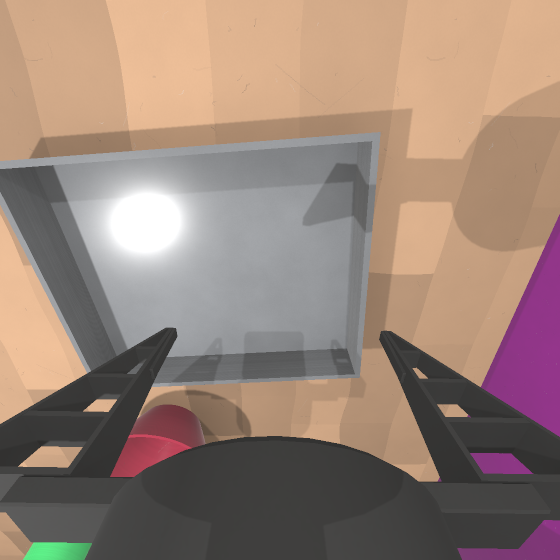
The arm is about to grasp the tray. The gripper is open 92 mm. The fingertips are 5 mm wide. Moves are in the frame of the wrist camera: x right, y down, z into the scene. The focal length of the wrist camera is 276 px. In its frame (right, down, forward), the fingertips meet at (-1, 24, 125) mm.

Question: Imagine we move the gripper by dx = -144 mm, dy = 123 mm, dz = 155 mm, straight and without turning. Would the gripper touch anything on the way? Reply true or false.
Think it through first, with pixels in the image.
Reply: Path of the gripper's tip: (278, 333) to (137, 425)
Height above the table: 98 mm to 16 mm
After 212 mm, a finger hits the bowl at (190, 447).
Answer: true

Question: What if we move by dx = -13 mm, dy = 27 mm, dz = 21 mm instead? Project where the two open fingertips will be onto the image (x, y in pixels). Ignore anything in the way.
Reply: (167, 375) and (341, 378)

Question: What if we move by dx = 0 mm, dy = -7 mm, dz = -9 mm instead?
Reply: (168, 320) and (387, 323)

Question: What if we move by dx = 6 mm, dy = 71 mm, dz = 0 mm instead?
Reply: (191, 488) and (393, 491)

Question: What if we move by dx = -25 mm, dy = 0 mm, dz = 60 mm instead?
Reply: (172, 315) and (310, 317)
